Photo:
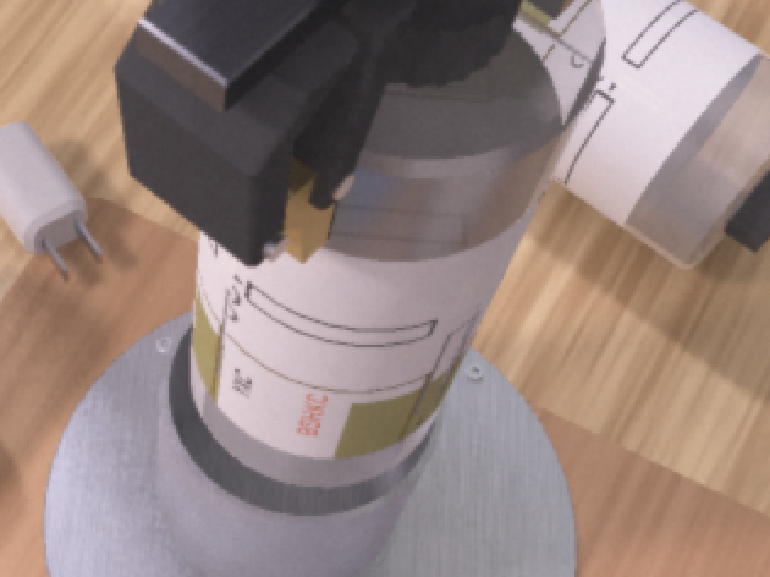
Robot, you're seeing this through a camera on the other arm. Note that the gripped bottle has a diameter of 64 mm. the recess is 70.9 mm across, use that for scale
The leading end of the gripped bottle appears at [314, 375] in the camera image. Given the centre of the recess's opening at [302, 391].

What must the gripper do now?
It's lined up and straight, so slide it straight in.
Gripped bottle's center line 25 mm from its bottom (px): [328, 325]
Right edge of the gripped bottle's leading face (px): [429, 404]
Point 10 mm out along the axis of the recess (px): [307, 373]
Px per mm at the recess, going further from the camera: 3.4
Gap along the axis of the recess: 10.5 mm
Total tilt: 0°
